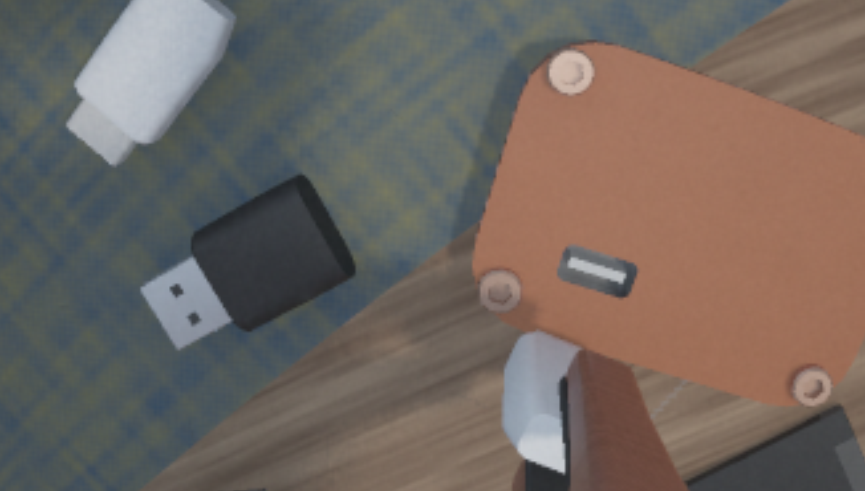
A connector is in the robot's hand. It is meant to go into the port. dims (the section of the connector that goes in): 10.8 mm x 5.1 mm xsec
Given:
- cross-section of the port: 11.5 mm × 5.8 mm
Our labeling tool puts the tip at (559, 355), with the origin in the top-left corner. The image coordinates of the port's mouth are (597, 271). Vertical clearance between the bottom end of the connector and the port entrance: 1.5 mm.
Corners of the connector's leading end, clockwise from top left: (534, 327), (599, 354), (585, 382), (520, 356)
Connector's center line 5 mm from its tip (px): (561, 369)
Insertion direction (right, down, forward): [0.00, -0.43, 0.90]
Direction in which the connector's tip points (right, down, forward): [0.00, -0.45, 0.89]

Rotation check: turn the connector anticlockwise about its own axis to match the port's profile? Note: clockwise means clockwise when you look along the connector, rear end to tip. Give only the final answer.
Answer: Yes
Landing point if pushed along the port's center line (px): (559, 351)

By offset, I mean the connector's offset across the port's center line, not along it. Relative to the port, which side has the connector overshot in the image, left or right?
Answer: Left

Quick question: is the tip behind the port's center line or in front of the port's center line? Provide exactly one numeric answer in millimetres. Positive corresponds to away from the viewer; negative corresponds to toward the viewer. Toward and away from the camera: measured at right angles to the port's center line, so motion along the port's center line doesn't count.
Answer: 11.6

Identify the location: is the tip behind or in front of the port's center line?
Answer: Behind
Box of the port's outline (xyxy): [554, 242, 640, 300]
